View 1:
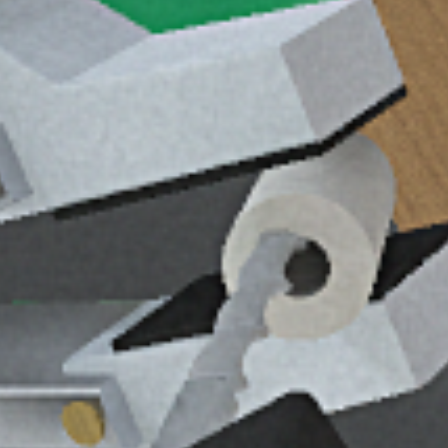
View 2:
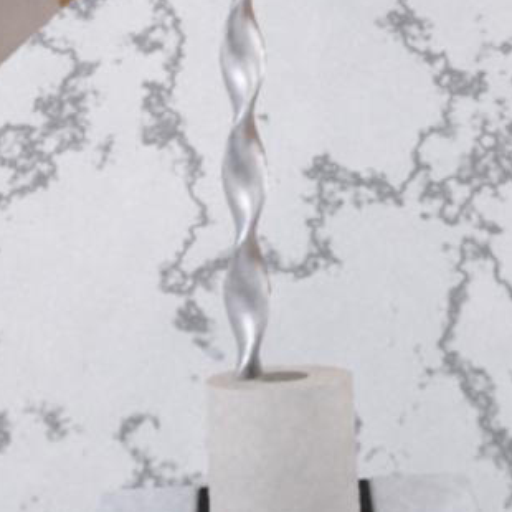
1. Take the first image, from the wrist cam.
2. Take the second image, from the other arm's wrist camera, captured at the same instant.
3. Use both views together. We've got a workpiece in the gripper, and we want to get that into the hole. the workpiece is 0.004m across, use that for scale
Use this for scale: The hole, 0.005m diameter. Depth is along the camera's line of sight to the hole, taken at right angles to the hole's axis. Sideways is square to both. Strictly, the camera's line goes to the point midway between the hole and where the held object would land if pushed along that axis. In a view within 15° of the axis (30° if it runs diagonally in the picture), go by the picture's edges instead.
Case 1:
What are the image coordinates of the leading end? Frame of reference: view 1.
[283, 241]
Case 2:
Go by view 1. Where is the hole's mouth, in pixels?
[298, 267]
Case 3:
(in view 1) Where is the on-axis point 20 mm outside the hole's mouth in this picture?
[267, 349]
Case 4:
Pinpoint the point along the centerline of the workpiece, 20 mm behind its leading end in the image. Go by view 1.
[242, 328]
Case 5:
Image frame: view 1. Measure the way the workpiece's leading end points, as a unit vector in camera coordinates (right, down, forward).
[0.01, -0.28, 0.96]
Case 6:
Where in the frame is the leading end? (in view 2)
[248, 376]
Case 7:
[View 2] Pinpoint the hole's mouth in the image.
[279, 376]
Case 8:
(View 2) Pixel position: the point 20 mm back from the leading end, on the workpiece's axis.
[244, 133]
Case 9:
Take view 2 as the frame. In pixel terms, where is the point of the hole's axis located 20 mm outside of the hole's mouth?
[268, 135]
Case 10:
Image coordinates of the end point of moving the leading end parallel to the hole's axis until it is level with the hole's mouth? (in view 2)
[248, 378]
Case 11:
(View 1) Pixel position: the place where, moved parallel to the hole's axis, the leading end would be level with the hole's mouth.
[283, 240]
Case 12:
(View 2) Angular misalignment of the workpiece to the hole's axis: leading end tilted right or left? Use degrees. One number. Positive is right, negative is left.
-1
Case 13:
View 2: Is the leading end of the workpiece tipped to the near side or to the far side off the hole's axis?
far side
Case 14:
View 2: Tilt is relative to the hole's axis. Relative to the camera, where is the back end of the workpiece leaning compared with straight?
Toward the camera
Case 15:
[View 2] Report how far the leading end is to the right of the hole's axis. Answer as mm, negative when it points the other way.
-2.5
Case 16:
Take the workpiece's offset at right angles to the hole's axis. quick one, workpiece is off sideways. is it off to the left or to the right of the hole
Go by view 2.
to the left
